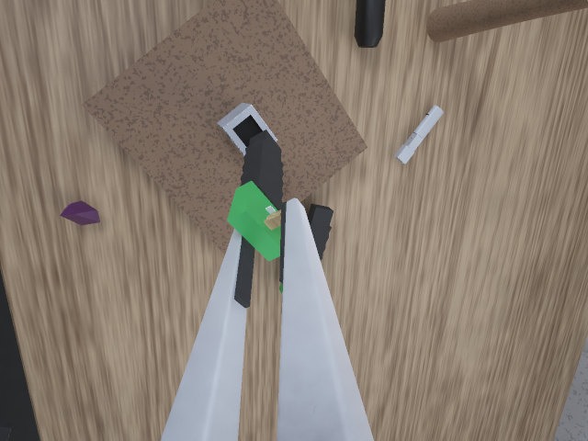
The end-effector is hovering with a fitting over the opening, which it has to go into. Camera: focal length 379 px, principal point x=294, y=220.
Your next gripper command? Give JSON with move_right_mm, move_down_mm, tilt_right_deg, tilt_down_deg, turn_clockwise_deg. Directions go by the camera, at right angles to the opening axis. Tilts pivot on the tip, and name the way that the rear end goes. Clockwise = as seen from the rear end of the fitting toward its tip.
{"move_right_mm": -7.5, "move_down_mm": -4.9, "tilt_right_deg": 14, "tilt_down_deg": -24, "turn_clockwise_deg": -1}
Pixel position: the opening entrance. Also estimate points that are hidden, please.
x=251, y=134
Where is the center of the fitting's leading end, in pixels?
x=265, y=143
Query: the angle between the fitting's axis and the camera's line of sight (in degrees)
31
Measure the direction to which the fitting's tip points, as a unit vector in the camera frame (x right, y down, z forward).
[-0.01, -0.68, 0.73]
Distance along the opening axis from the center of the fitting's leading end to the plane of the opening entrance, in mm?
Can't tell exactly from nearly end-on: probably 0 to 11 mm. A look from the side would settle it.
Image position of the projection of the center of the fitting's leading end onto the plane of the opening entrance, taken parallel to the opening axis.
x=263, y=142
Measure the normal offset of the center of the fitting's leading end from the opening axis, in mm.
8.9
